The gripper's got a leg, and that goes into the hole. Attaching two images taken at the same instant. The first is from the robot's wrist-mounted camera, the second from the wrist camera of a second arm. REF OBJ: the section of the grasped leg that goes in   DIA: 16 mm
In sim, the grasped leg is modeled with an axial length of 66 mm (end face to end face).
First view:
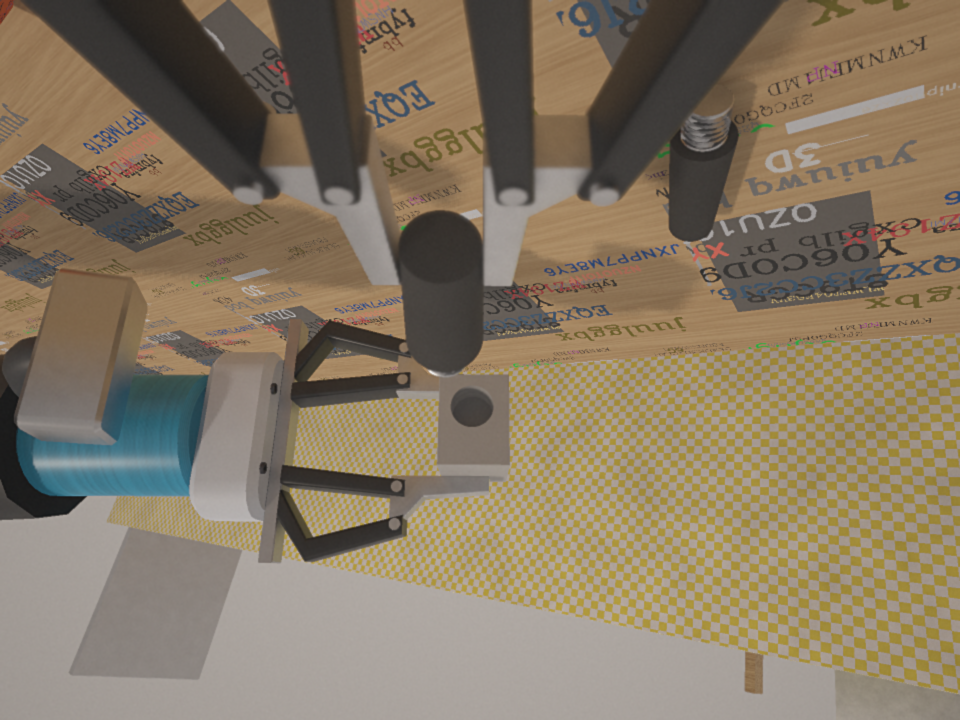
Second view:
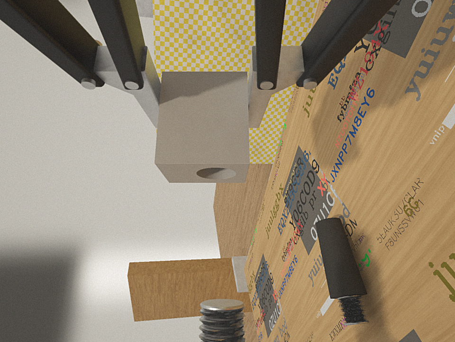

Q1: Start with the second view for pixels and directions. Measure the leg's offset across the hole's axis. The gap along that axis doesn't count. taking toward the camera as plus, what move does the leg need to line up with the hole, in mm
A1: -7.7 mm
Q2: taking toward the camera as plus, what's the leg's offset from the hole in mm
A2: +7.7 mm
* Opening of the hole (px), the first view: (472, 406)
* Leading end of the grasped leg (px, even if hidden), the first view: (445, 354)
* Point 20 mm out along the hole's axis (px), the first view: (471, 391)
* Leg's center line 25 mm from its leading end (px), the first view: (444, 323)
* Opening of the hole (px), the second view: (216, 173)
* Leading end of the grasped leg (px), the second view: (222, 302)
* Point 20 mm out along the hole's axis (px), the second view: (215, 221)
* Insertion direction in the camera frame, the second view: [0.00, -0.95, 0.30]
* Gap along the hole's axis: 49.1 mm
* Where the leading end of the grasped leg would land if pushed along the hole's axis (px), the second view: (223, 168)
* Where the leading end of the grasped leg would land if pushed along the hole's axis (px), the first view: (452, 398)
